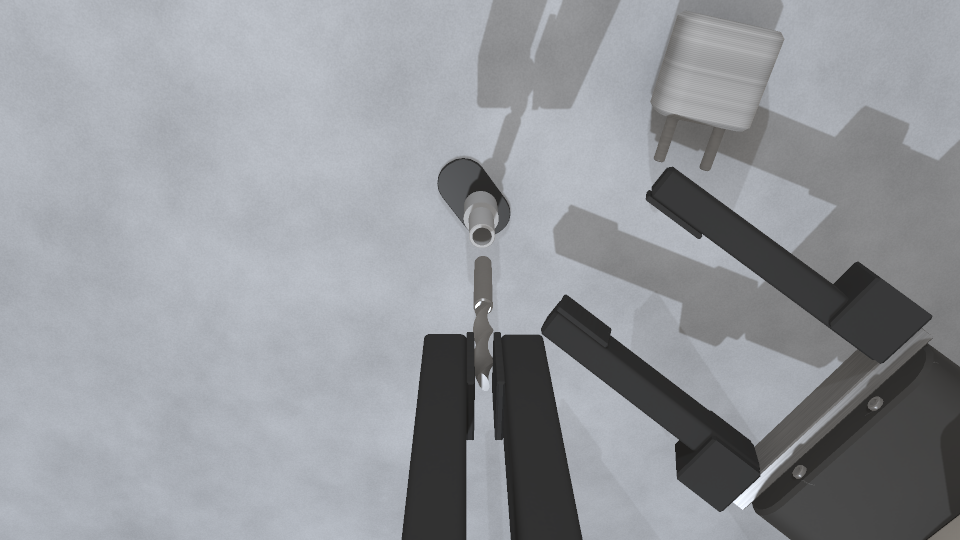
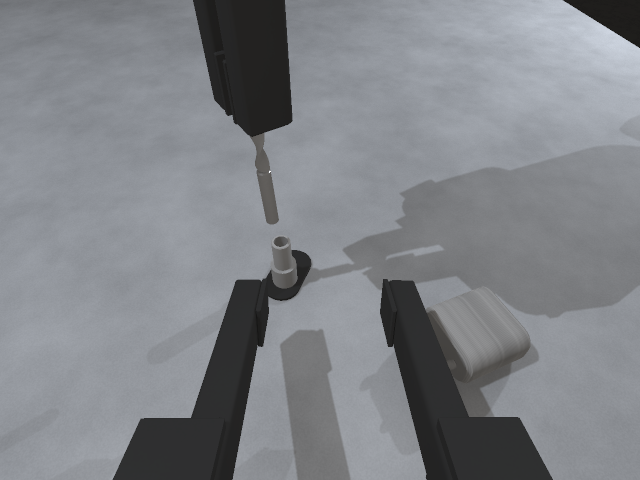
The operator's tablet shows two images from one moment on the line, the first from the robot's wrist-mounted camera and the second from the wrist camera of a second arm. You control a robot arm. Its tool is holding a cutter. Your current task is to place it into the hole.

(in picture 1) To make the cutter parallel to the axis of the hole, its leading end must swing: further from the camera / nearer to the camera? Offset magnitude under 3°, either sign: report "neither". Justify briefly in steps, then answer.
Leading end at (483, 262)
50 mm back along its center line: (483, 344)
If it were straight, that would be at (486, 339)
The difference has a component of 4.5 px further from the camera
At about 2.97 px/mm, that's 4.5 / 2.97 = 1.5 mm
Its rear end leans asin(1.5 / 50) = 2° that way, so its leading end points nearer to the camera
Answer: neither
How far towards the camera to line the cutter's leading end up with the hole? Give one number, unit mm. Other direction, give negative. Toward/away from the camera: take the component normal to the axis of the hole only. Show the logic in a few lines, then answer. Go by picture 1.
Picture 1: leading end at (483, 262), hole at (482, 236)
Picture 2: leading end at (272, 220), hole at (280, 241)
Let g be the gap along the axis, d the offset away from picture 1's camera, and s the offset to the right in picture 1
s ≈ -0.2 mm
In picture 1 it looks 9.3 mm out along the axis: 0.4 g + 0.92 d = 9.3
In picture 2 it looks 10.3 mm out along the axis: 0.68 g - 0.34 d - 0.64 s = 10.3
Solving: g = 16.4 mm, d = 3.0 mm
Answer: 3.0
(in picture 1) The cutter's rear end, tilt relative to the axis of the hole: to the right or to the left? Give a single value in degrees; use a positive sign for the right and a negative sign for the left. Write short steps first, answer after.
Leading end at (483, 262)
50 mm back along its center line: (483, 344)
If it were straight, that would be at (486, 339)
The difference has a component of 3.8 px to the left
At about 3.52 px/mm, that's 3.8 / 3.52 = 1.1 mm
Its rear end leans asin(1.1 / 50) = 1° that way, so its leading end points to the right
Answer: -1
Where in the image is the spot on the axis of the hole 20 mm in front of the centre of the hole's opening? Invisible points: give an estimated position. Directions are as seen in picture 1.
(483, 259)
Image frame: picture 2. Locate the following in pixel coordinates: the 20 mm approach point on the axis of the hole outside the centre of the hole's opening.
(277, 213)
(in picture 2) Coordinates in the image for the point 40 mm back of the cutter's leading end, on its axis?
(259, 150)
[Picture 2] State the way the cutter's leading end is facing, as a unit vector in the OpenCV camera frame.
[0.04, 0.68, 0.73]
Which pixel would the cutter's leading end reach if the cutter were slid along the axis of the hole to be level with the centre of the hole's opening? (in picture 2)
(275, 243)
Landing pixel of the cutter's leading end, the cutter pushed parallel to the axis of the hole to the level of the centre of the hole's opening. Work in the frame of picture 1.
(482, 243)
